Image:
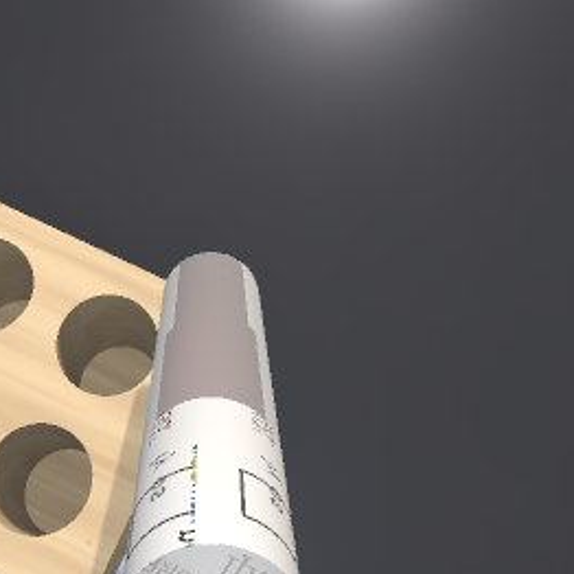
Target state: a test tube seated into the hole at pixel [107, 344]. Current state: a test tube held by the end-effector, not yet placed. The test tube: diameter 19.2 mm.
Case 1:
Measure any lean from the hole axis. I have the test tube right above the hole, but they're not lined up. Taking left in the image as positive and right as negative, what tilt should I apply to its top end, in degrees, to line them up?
-2°
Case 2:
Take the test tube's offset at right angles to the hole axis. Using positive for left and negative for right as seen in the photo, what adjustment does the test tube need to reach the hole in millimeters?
+21.3 mm
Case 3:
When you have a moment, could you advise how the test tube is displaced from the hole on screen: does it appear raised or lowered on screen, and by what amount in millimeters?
Raised, 7.4 mm
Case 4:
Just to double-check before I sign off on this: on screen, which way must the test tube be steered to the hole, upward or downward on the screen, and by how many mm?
Downward, 7.4 mm
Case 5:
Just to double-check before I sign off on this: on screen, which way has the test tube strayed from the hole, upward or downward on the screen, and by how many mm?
Upward, 7.4 mm
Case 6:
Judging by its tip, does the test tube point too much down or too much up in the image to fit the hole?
up
